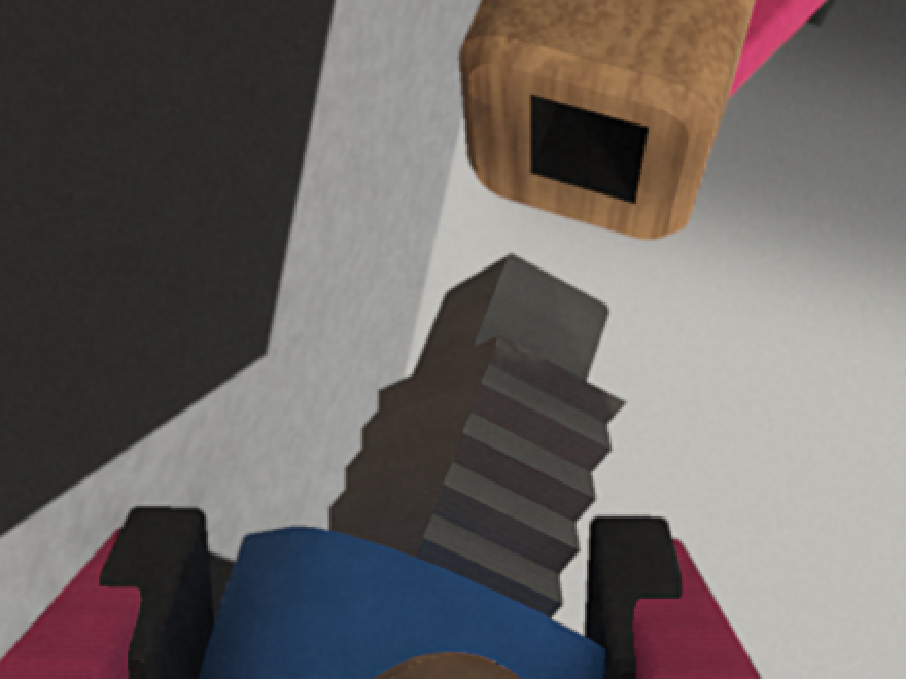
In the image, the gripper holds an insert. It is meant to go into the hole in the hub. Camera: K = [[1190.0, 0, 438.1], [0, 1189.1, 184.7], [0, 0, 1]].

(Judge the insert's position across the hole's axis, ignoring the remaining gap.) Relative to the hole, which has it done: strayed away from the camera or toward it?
toward

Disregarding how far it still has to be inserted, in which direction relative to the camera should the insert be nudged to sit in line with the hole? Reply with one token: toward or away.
away

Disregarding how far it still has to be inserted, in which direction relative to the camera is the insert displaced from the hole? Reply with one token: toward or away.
toward

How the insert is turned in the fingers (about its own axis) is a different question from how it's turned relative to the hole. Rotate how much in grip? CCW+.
+25°

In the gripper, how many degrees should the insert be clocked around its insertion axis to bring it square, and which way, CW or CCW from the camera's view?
25° CCW

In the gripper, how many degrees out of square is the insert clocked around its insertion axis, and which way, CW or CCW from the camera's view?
25° CW

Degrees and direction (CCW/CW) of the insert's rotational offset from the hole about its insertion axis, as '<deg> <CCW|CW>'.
27 CW

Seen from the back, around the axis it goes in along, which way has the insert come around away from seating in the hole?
Clockwise
